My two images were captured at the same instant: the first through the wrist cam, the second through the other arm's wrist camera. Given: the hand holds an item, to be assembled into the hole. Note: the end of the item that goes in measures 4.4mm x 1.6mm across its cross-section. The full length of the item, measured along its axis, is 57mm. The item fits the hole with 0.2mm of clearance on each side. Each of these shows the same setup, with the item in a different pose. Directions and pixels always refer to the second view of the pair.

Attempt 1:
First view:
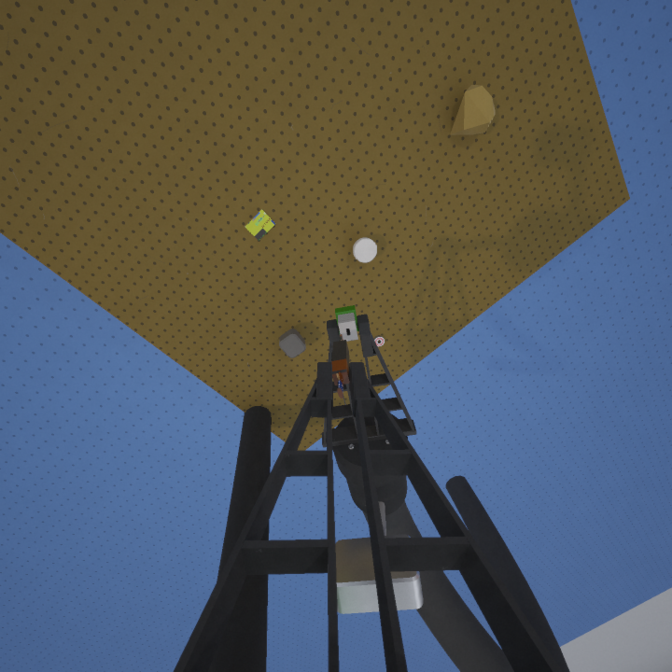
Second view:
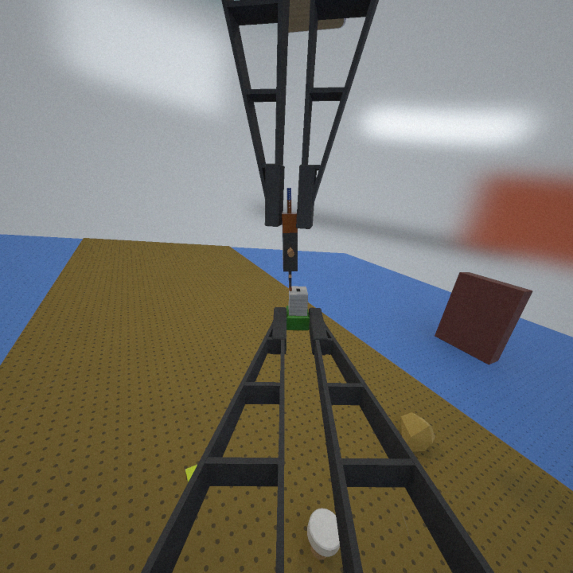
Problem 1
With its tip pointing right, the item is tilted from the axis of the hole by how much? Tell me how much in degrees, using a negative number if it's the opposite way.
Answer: +2
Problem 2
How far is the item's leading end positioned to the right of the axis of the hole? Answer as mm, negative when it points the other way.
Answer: -5
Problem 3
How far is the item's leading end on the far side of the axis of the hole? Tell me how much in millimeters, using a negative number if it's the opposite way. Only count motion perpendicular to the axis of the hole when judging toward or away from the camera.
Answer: -3
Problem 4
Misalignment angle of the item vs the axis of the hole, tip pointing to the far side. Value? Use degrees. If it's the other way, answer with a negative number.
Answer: 0
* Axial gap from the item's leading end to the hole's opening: 1 mm

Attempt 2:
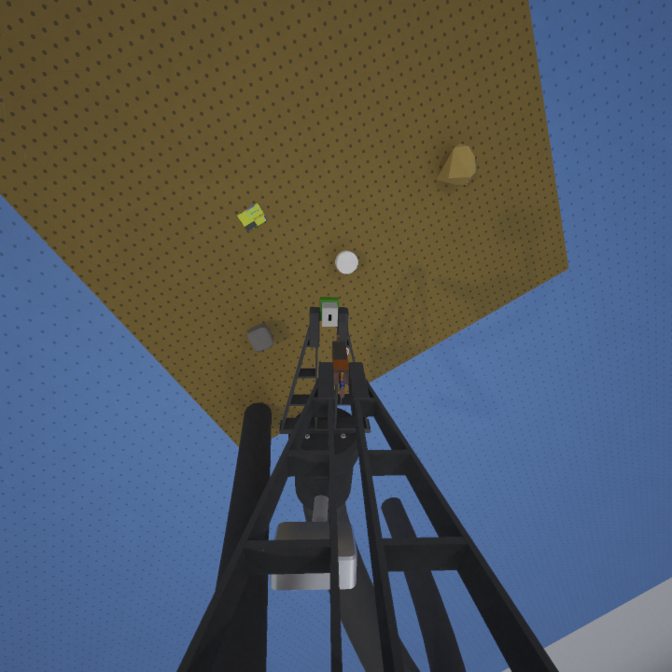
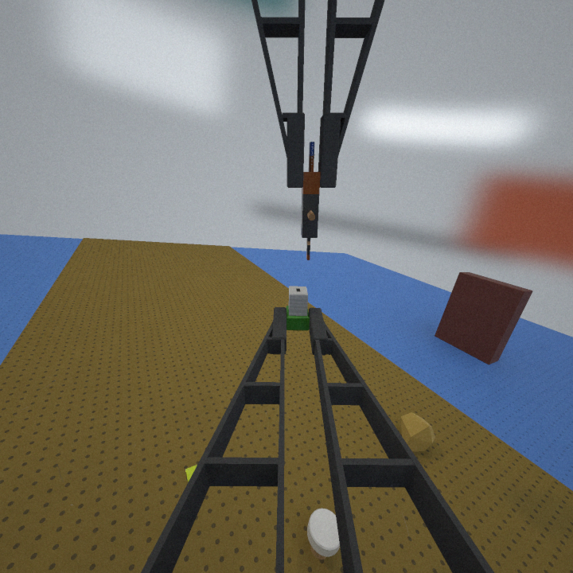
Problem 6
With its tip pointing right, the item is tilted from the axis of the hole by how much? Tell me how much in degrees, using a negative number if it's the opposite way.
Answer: +1
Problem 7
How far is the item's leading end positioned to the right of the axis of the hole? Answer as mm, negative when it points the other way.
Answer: +5
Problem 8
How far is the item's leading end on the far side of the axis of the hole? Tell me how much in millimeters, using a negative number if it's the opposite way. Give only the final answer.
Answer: -5
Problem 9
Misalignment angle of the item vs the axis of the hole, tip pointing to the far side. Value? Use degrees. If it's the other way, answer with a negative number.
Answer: +4
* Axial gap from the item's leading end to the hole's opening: 21 mm

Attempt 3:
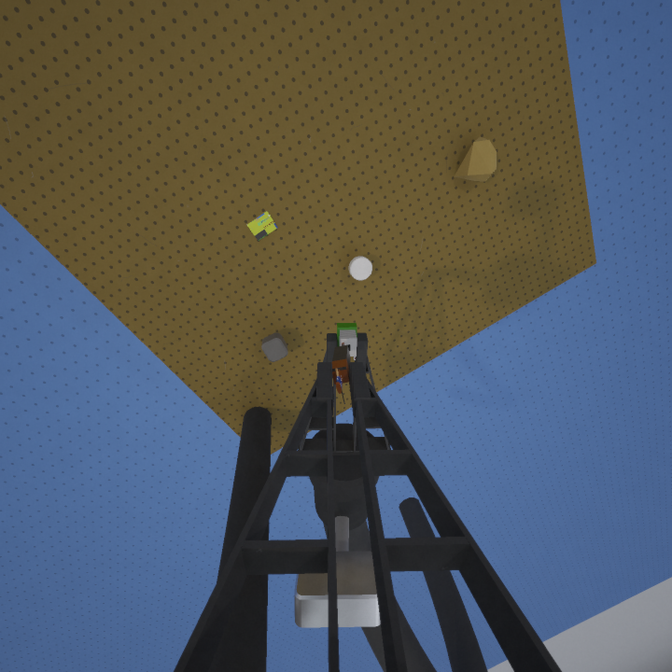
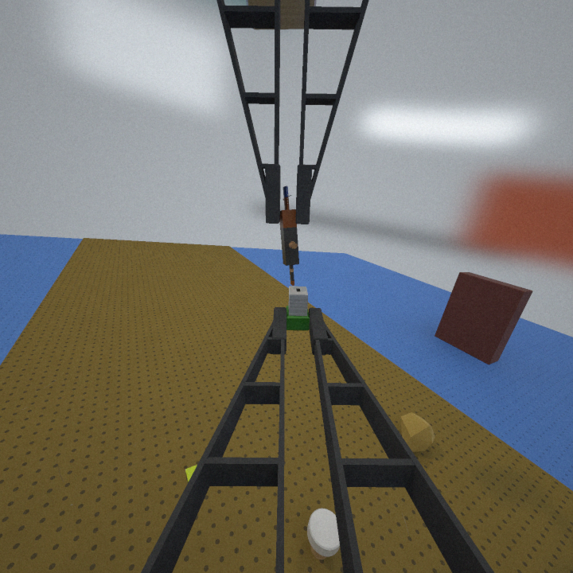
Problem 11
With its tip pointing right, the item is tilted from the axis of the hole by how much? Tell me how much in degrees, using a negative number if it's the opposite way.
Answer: +6
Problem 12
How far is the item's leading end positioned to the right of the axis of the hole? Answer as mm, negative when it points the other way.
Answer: -4
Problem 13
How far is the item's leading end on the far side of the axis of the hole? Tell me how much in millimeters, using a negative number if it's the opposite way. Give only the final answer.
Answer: +3
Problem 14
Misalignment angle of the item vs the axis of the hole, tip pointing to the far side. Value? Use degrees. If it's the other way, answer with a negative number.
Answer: -7
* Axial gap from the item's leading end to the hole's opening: 2 mm

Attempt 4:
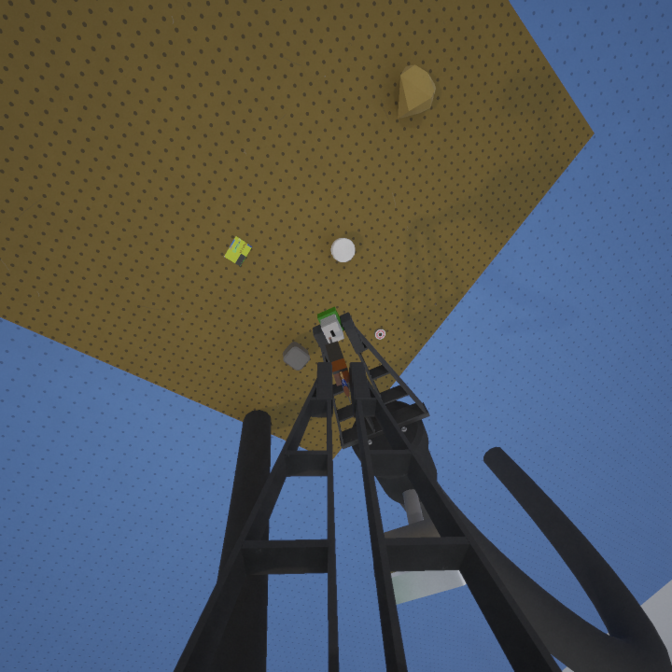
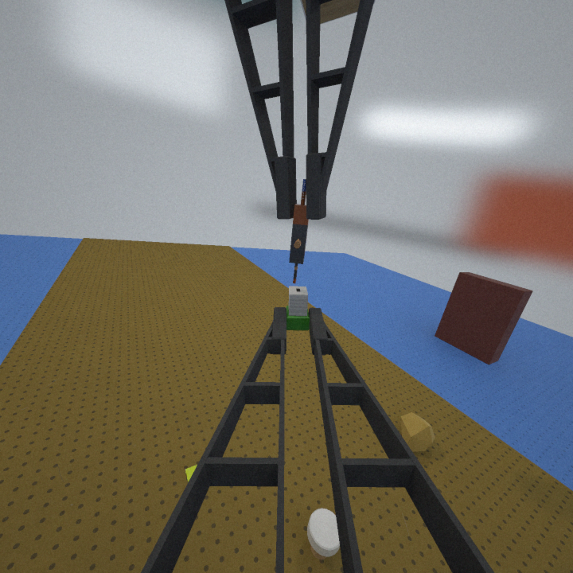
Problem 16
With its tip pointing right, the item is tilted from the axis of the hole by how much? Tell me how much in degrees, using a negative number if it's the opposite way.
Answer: -4
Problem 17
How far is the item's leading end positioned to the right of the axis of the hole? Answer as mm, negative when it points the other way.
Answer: -2
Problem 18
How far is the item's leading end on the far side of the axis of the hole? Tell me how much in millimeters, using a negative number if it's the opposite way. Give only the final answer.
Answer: -1
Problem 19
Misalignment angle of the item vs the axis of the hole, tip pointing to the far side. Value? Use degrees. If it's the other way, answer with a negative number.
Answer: 0
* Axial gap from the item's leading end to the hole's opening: 5 mm
